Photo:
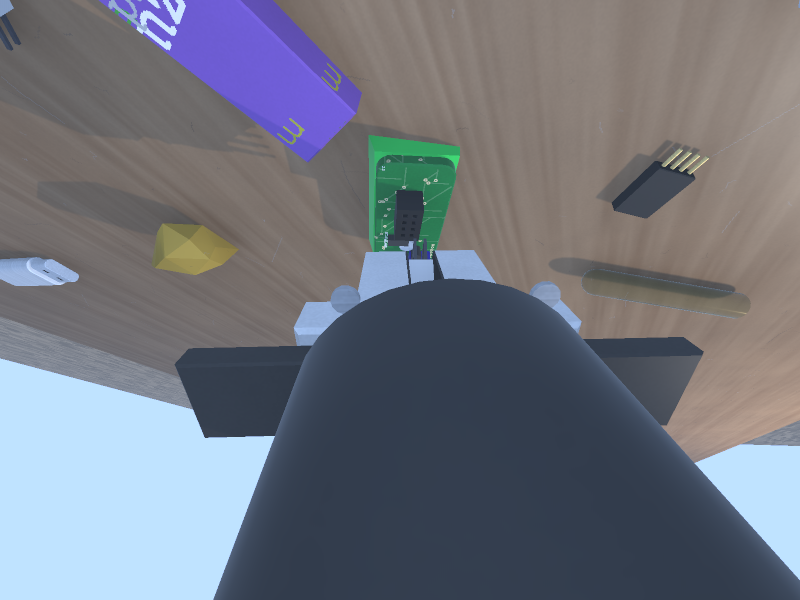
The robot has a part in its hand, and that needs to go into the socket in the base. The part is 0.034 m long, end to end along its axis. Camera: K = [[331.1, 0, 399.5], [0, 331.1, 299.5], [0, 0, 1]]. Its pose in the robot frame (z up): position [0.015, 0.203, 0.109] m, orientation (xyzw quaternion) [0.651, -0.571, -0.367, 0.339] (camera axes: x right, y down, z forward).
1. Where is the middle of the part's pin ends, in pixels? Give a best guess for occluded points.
(419, 246)

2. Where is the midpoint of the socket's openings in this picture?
(408, 226)

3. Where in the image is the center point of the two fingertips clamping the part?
(419, 282)

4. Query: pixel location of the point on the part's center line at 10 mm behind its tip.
(419, 271)

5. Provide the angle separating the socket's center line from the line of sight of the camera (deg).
47.9

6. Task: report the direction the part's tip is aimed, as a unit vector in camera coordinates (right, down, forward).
[0.00, -0.93, 0.37]

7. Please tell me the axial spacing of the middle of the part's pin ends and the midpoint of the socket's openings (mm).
10.0

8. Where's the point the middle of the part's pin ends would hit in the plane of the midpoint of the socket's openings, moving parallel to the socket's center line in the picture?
(417, 226)

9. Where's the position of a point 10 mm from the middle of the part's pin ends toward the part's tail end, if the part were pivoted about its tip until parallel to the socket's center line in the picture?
(420, 269)

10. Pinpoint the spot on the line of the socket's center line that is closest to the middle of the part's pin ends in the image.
(409, 247)

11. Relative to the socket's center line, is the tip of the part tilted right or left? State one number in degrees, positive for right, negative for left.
1.9

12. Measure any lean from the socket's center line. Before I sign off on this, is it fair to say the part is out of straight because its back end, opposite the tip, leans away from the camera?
Yes

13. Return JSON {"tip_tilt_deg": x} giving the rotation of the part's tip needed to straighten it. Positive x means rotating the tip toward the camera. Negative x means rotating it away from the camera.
{"tip_tilt_deg": -7.9}

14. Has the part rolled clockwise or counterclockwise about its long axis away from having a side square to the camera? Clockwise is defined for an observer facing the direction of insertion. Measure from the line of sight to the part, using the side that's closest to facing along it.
clockwise

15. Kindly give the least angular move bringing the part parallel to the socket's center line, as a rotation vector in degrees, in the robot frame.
[1, 8, 1]

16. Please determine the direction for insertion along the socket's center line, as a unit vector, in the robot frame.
[0.00, 0.12, -0.99]

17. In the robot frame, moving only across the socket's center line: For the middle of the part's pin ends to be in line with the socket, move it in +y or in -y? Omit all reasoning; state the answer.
+y

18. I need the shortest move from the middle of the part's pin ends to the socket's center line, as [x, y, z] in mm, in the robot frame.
[-0.4, 3.5, 0.4]

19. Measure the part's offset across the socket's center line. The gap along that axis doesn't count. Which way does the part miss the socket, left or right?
right

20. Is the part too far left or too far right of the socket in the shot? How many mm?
Right, 3.5 mm

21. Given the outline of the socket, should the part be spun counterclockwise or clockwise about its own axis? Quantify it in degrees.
4.3° clockwise
